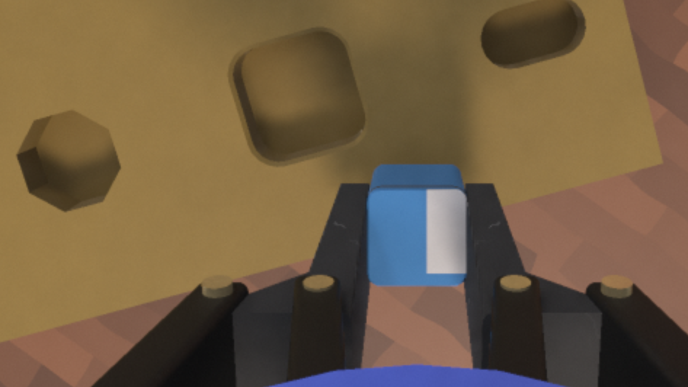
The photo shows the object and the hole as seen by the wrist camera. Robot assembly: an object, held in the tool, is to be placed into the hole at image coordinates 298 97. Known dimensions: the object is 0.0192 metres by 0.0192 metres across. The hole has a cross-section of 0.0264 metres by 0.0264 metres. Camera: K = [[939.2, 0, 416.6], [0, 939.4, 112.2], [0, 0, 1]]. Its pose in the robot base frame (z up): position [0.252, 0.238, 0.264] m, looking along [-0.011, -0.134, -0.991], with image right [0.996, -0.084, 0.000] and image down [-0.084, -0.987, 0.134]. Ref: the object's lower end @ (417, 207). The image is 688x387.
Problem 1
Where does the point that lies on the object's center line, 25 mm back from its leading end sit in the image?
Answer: (417, 237)

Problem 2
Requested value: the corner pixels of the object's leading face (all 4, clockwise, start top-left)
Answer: (372, 163), (461, 163), (460, 249), (373, 249)

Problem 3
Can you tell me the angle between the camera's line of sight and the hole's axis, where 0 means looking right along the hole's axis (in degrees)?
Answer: 9.9°

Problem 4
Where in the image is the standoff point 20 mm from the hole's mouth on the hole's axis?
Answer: (286, 109)

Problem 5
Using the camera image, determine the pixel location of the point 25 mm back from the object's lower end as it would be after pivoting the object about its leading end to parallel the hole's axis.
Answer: (417, 237)

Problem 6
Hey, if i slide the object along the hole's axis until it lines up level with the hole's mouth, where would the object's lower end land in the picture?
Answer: (417, 198)

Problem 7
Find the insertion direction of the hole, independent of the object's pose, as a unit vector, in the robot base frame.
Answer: [0.00, 0.00, -1.00]

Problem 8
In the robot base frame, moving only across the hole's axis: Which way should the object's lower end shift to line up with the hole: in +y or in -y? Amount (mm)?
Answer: +y, 25 mm

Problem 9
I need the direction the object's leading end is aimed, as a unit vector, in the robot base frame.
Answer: [0.00, 0.00, -1.00]

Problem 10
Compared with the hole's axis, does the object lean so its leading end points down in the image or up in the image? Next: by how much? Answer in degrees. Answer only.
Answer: 0.0°

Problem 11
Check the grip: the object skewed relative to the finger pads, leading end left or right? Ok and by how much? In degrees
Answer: 0.0°

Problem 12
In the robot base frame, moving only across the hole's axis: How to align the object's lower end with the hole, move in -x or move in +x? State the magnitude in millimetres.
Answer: -x, 24 mm

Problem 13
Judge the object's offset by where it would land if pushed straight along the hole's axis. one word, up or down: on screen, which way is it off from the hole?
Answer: down

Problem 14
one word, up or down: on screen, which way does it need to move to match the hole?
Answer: up

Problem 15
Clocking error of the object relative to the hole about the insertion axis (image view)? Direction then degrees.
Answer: CW 15.5 deg

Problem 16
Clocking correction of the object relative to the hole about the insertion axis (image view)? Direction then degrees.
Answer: CCW 15.5 deg

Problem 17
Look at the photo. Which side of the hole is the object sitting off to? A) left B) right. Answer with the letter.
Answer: B

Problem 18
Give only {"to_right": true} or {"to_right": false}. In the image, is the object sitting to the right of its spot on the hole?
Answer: {"to_right": true}
